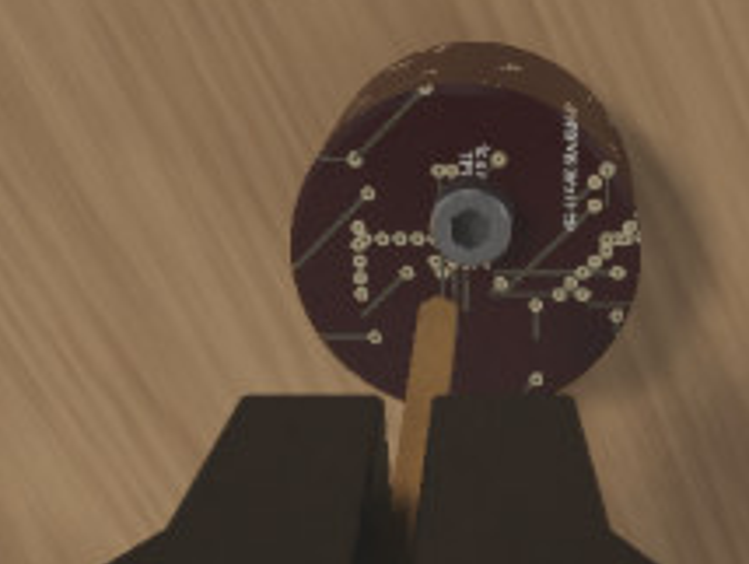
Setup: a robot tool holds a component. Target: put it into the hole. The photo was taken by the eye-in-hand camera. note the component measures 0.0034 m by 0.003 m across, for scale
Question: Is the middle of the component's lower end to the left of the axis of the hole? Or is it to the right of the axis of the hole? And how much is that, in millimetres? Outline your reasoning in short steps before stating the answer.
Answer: Tip at (439, 312), hole at (470, 229)
Gap along the axis ≈ 19.7 mm
Pushed straight in, it lands at (456, 234)
Its miss has a component of 12.6 px to the left
Scale that way ≈ 10.78 px/mm
Offset = 12.6 / 10.78 = 1.2 mm
=> 1.2 mm left

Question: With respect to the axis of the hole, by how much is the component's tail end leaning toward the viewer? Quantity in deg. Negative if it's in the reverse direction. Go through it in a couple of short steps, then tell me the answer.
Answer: Tip at (439, 312)
20 mm back along its center line: (418, 470)
If it were straight, that would be at (414, 421)
The difference has a component of 50.3 px away from the viewer
At about 13.14 px/mm, that's 50.3 / 13.14 = 3.8 mm
Its tail end leans asin(3.8 / 20) = 11° that way, so its tip points toward the viewer
=> -11

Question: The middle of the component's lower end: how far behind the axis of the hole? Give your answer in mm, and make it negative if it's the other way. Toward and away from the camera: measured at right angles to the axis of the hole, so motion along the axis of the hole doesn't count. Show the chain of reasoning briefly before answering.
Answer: Tip at (439, 312), hole at (470, 229)
Gap along the axis ≈ 19.7 mm
Pushed straight in, it lands at (456, 234)
Its miss has a component of 7.2 px away from the viewer
Scale that way ≈ 10.18 px/mm
Offset = 7.2 / 10.18 = 0.7 mm
=> 0.7

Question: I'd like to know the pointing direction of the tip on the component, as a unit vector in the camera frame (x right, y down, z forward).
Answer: [0.00, -0.53, 0.85]

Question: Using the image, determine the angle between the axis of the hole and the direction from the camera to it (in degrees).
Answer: 19

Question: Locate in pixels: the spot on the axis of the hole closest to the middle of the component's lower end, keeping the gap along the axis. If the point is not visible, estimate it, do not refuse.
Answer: (455, 307)
